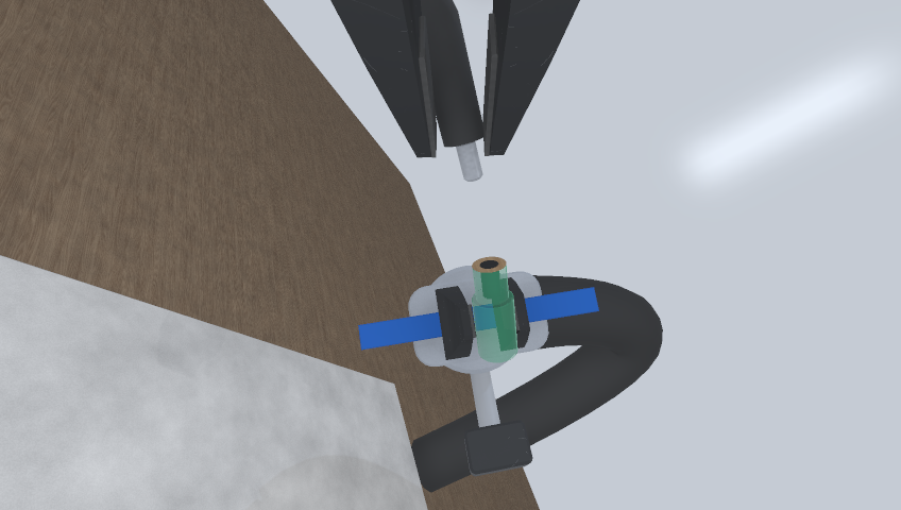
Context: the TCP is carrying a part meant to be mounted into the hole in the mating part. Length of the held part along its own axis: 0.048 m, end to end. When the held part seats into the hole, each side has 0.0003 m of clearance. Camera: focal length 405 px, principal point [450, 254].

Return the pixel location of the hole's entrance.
[489, 264]
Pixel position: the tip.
[474, 179]
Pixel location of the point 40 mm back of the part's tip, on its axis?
[435, 20]
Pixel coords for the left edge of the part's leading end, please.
[467, 181]
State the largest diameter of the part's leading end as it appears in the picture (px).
14 px
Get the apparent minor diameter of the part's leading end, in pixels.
4 px
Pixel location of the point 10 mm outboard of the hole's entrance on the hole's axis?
[486, 235]
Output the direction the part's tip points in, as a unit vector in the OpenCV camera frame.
[0.26, 0.88, 0.41]
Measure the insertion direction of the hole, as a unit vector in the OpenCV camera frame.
[0.13, 0.90, 0.42]
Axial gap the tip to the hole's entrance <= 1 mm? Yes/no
no
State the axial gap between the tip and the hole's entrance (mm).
28.6 mm
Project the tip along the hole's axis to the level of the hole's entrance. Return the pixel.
[483, 269]
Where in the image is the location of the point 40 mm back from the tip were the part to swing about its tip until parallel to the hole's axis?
[456, 16]
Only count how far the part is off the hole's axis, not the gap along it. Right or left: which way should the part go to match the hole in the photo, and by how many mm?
Right, 1.8 mm
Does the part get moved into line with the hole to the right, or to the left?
right
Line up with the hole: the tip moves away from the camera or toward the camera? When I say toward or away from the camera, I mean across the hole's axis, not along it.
away
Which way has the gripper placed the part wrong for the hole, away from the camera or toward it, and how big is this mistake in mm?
Toward the camera, 3.0 mm.
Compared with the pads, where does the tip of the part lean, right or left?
right
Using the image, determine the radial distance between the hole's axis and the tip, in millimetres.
3.4 mm
